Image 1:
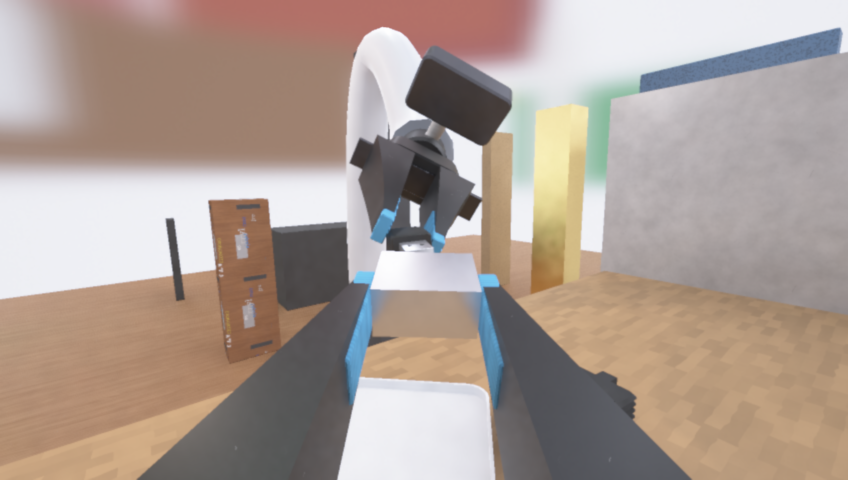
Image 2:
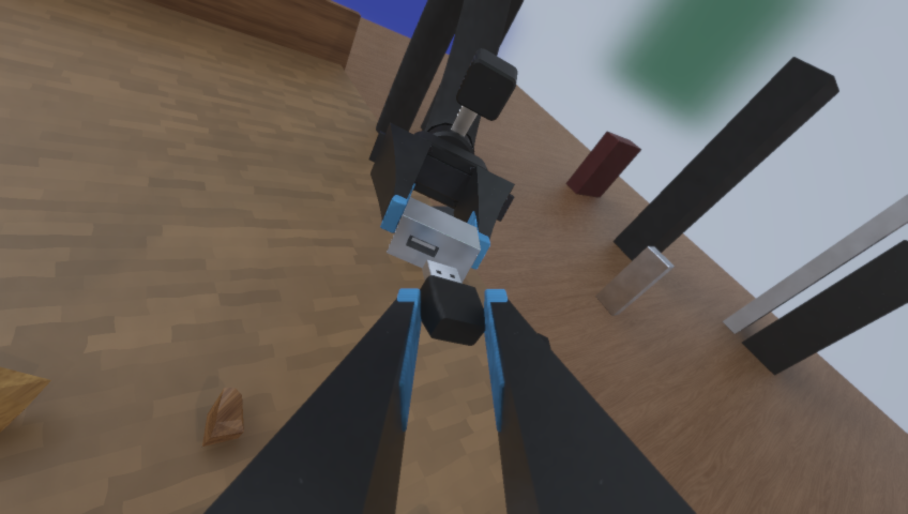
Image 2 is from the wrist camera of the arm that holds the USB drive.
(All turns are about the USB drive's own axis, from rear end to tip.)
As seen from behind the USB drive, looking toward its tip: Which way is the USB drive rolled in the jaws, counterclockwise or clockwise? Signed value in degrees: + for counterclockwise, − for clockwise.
-29
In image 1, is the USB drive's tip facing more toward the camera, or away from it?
toward
